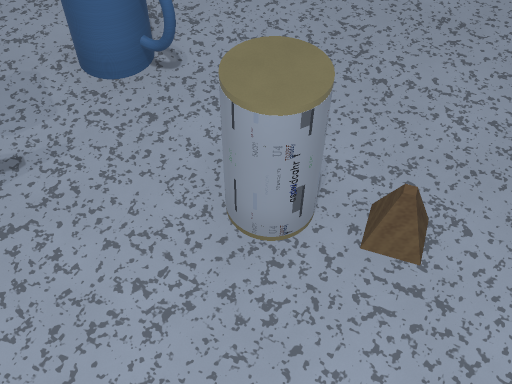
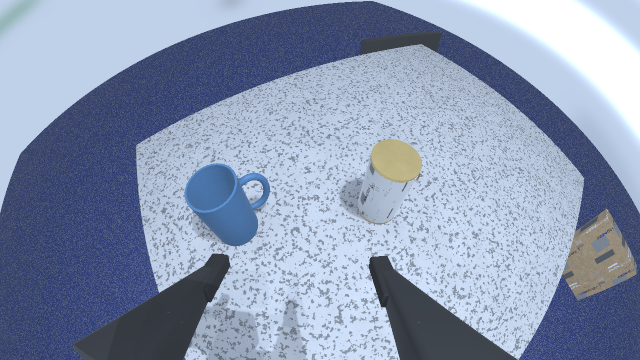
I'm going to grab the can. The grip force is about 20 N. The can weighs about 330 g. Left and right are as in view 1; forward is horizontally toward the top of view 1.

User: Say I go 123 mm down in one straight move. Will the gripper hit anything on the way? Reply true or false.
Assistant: false
